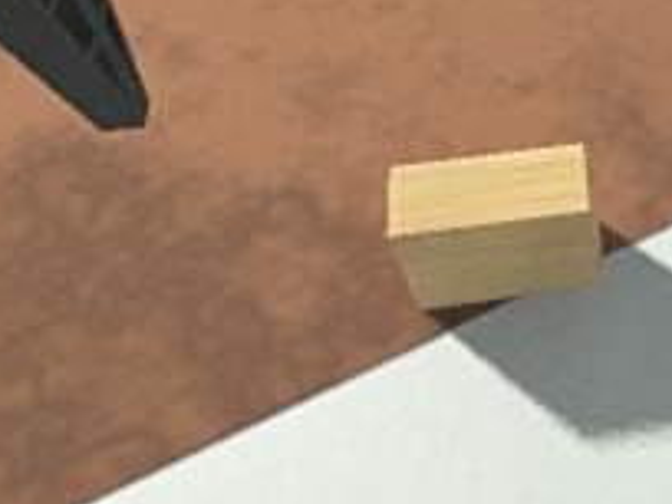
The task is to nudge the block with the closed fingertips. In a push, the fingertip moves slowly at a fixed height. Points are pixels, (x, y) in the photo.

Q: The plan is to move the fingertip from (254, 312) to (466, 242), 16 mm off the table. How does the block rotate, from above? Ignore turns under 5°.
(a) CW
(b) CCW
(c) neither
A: c
